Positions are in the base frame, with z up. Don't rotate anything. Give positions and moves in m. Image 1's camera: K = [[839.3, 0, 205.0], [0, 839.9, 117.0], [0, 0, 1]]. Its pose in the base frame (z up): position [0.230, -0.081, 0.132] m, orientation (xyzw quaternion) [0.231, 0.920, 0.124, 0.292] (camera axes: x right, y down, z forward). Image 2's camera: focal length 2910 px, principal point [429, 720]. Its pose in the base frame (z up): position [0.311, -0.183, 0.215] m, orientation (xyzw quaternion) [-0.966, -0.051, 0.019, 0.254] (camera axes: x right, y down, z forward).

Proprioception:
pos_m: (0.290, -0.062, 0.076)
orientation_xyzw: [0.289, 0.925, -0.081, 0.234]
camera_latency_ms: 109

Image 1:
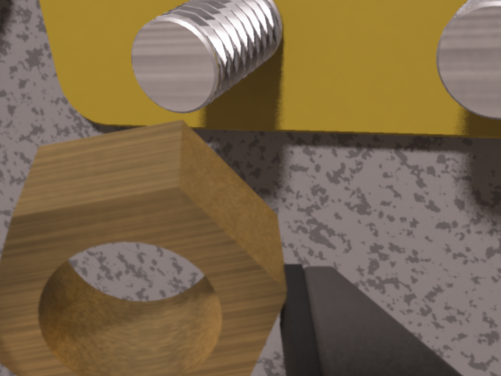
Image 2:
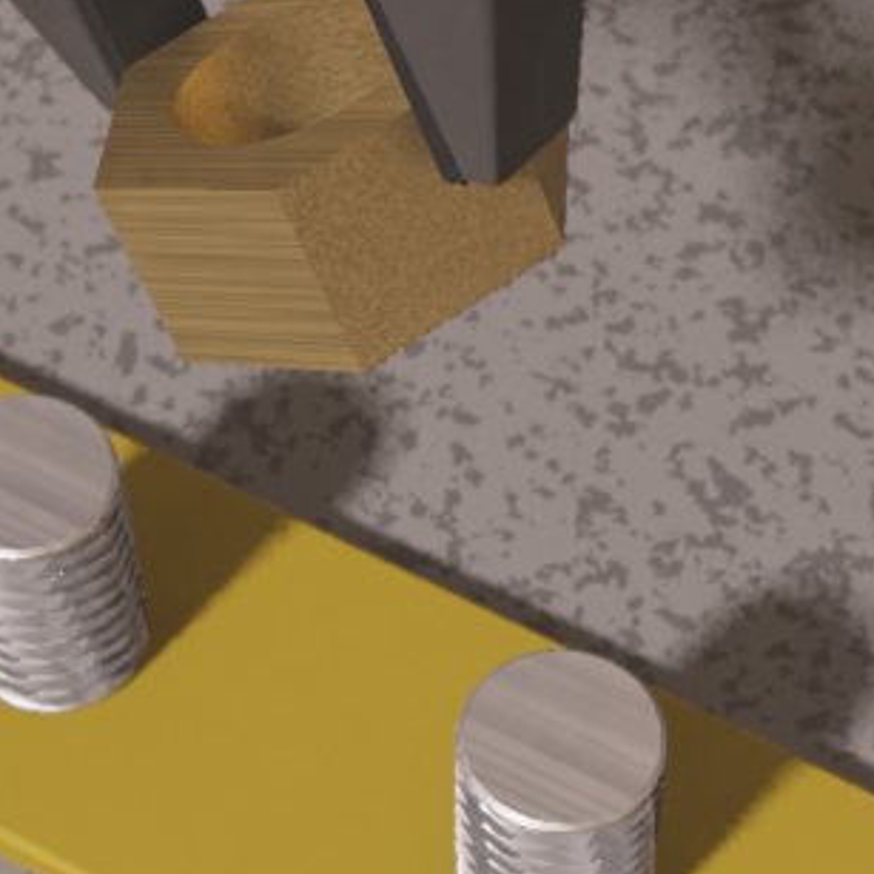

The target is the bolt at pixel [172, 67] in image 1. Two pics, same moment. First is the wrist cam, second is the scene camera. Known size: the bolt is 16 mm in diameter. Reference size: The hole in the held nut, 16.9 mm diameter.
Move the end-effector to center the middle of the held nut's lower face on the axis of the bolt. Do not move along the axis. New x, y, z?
(0.304, -0.075, 0.076)
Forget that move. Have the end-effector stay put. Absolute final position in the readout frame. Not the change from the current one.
(0.290, -0.062, 0.076)
